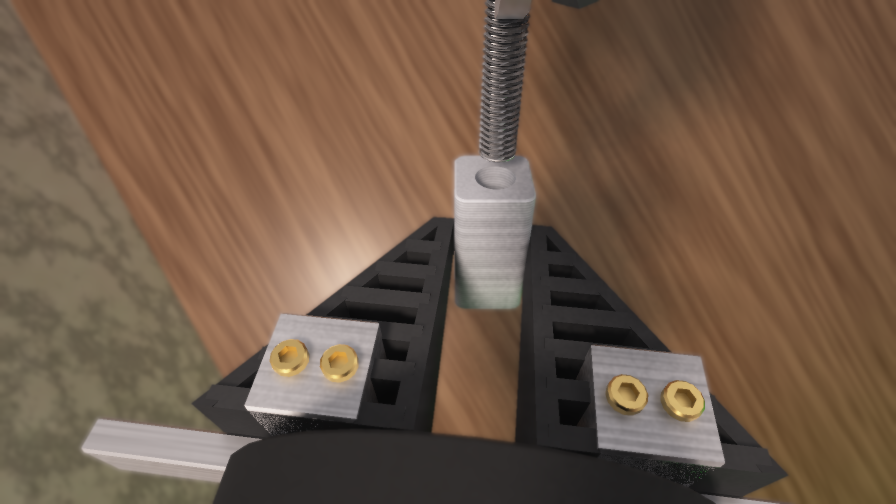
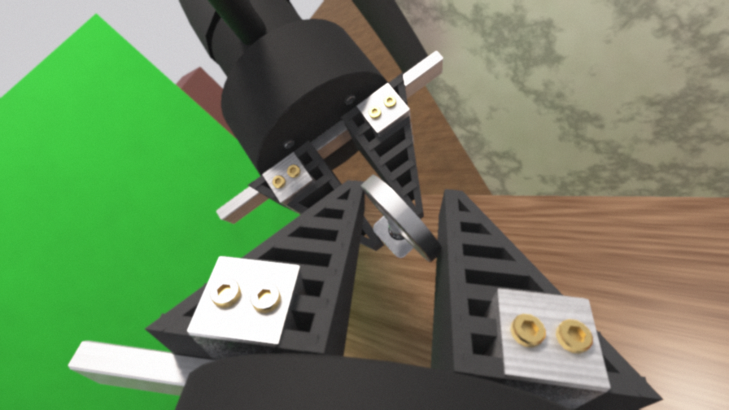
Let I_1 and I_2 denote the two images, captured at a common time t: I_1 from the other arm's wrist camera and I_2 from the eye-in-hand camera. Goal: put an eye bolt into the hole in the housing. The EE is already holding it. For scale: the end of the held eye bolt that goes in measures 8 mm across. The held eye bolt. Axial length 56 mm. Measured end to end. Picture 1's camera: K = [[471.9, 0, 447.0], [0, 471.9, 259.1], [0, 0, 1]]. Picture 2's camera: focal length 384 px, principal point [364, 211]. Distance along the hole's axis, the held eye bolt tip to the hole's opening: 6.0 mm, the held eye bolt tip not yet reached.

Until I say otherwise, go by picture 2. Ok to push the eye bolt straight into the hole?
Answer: Yes. It's lined up and straight, so guide it straight in.
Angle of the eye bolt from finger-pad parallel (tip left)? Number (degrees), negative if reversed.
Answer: 0
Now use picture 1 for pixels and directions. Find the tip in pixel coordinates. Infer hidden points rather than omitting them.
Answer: [497, 153]
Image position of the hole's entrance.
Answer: [495, 177]
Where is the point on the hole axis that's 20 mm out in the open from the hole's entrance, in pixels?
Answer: [501, 88]
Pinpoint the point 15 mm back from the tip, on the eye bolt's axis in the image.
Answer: [502, 82]
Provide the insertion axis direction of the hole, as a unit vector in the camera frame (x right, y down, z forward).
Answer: [0.01, 0.72, 0.69]
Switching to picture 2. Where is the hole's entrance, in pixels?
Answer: [399, 229]
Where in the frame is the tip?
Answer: [399, 228]
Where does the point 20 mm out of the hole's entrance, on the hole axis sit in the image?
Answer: [399, 225]
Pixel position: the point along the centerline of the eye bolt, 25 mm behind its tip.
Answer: [400, 223]
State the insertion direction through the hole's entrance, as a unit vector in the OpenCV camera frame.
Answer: [0.08, 0.11, 0.99]
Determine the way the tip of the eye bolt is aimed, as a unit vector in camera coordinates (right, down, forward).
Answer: [0.08, 0.11, 0.99]
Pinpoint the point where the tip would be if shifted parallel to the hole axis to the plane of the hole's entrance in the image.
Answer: [399, 229]
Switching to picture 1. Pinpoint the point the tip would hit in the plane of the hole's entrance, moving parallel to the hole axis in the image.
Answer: [495, 177]
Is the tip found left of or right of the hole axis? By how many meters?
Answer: 0.0000 m
